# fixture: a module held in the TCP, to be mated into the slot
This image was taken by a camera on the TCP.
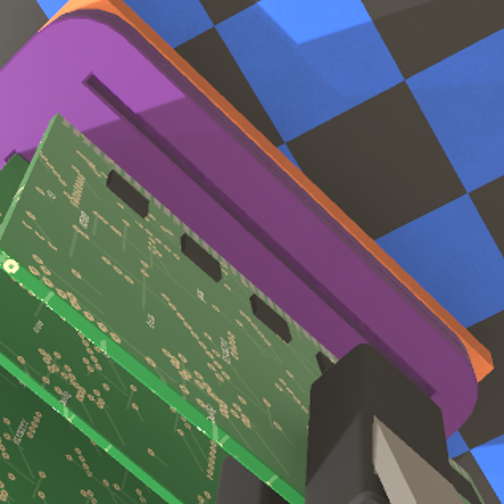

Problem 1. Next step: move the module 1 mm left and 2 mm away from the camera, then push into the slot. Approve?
No. Swing the module's back end 6° left and 3° away from the camera, pivoting on its leading end. Then make that move, and guide it straight in.
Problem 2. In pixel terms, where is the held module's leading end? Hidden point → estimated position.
(274, 309)
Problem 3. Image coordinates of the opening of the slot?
(269, 245)
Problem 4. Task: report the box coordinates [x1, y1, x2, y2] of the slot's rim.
[93, 82, 429, 393]
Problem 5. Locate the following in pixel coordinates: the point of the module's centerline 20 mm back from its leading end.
(289, 359)
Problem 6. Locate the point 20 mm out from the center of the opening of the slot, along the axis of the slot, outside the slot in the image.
(268, 285)
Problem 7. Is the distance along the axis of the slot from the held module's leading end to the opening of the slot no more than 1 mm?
no
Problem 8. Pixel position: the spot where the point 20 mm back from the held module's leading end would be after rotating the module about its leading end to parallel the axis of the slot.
(273, 365)
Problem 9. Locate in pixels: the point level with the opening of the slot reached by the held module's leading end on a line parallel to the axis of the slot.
(276, 233)
